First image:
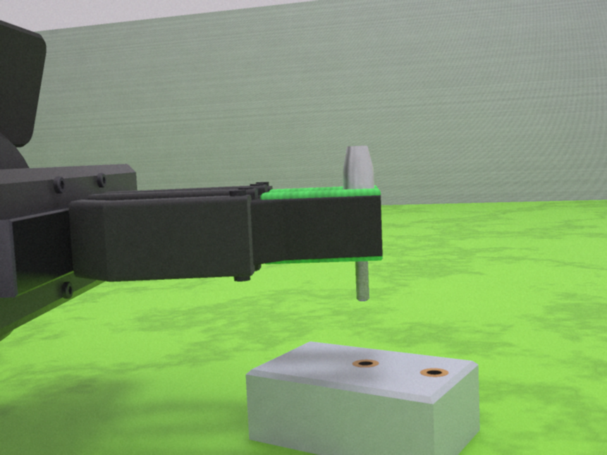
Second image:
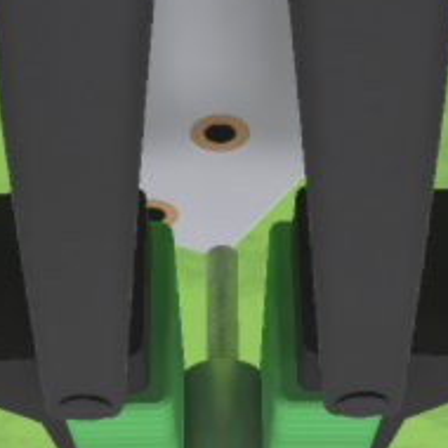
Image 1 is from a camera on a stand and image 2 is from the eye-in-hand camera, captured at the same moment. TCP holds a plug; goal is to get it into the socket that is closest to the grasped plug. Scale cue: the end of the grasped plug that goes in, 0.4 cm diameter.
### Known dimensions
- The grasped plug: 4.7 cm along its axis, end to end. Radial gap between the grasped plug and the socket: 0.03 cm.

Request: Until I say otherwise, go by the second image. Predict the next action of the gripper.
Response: It's lined up and straight, so push it straight in.
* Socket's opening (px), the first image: [365, 363]
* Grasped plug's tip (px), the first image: [363, 300]
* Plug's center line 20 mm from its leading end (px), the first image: [360, 235]
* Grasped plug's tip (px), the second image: [221, 250]
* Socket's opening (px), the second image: [219, 133]
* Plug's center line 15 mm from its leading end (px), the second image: [222, 353]
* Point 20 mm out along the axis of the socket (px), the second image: [221, 252]
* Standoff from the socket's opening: 20 mm
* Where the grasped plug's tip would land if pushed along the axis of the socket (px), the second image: [220, 133]
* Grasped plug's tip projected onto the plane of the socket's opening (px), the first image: [365, 363]
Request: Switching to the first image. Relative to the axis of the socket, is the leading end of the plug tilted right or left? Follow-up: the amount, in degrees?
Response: 0 degrees
